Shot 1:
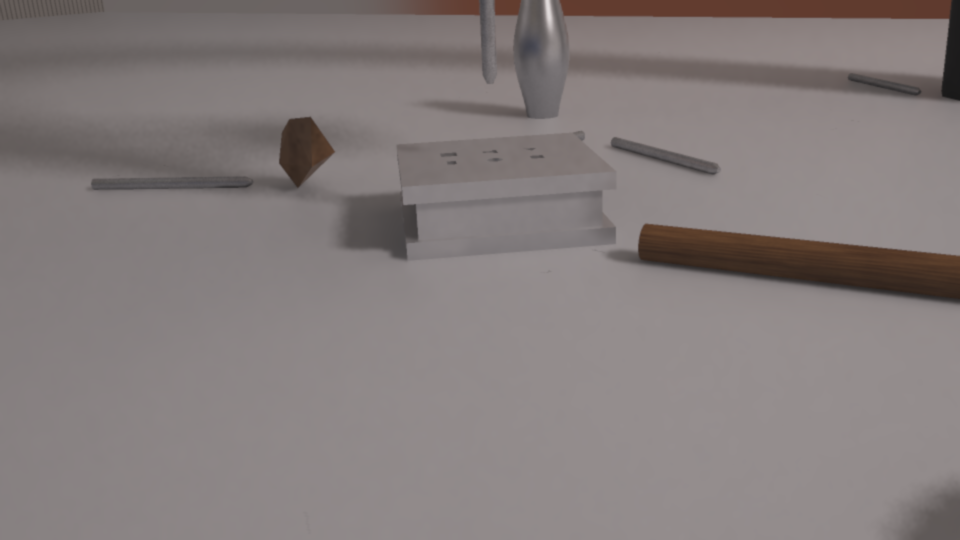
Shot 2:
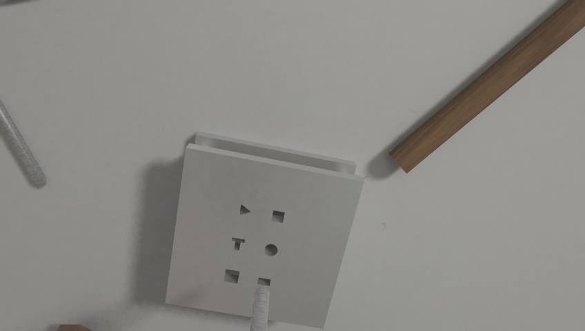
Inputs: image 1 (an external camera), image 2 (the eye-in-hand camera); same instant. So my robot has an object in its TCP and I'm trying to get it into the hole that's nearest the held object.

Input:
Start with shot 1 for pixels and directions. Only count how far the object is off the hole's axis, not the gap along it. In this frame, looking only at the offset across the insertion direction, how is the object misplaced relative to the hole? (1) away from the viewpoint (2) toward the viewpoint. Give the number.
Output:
1
